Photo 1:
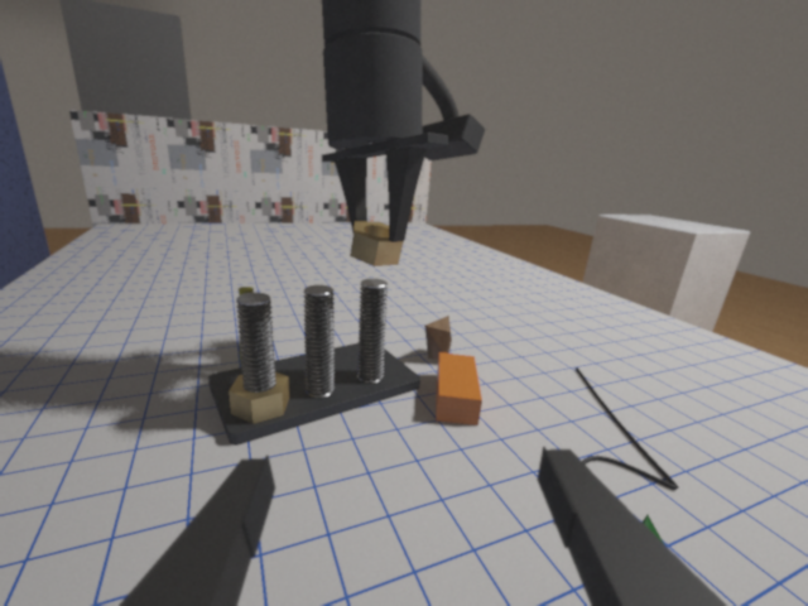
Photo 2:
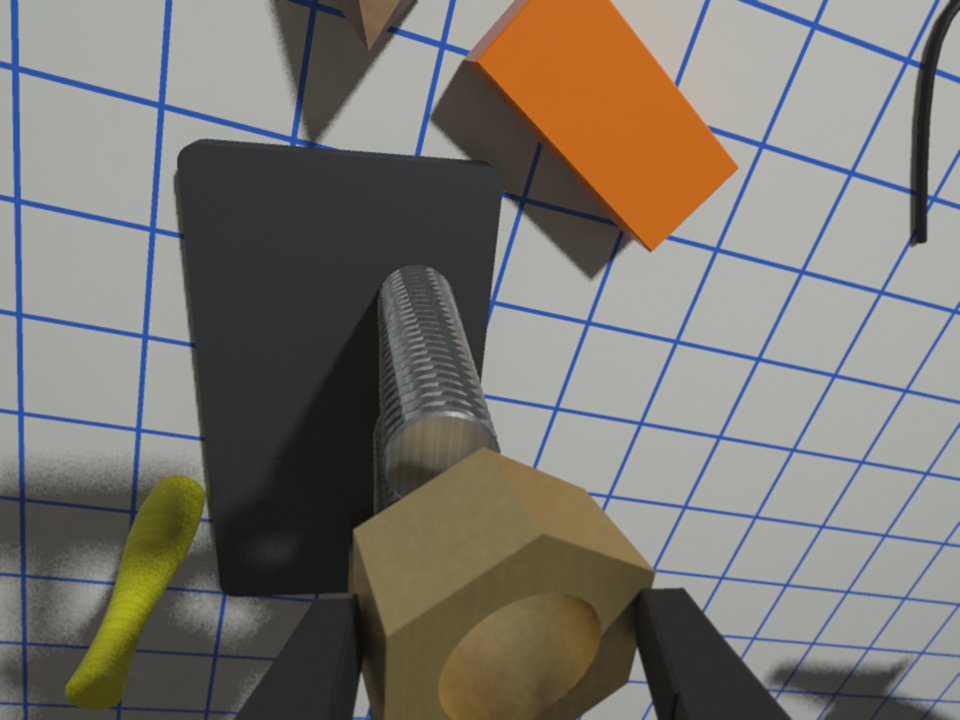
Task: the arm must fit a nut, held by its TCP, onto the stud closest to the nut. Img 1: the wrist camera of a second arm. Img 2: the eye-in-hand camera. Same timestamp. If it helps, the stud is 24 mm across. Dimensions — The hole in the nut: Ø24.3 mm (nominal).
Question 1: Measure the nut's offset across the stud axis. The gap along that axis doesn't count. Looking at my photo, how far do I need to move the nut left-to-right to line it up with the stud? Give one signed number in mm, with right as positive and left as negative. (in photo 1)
+0.9 mm

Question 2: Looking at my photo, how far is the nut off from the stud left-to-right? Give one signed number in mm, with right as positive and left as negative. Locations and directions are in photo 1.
-0.9 mm

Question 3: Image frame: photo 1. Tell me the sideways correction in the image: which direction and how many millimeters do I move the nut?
Right, 0.9 mm

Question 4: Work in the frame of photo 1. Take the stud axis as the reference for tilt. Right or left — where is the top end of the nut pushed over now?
It is pushed over to the right.

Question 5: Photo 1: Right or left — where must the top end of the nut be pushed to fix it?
It must be pushed to the left.

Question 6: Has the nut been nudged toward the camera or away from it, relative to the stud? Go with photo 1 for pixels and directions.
Toward it

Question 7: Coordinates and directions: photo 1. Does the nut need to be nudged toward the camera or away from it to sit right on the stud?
Away from it

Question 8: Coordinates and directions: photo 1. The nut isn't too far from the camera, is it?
No, it isn't.

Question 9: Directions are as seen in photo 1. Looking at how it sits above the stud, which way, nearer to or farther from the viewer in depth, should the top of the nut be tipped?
Away from the viewer

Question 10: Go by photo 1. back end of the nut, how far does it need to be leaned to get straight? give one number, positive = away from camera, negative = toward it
+10.2°

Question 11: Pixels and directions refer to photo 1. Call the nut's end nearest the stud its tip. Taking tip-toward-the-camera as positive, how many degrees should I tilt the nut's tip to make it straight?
10.2 degrees
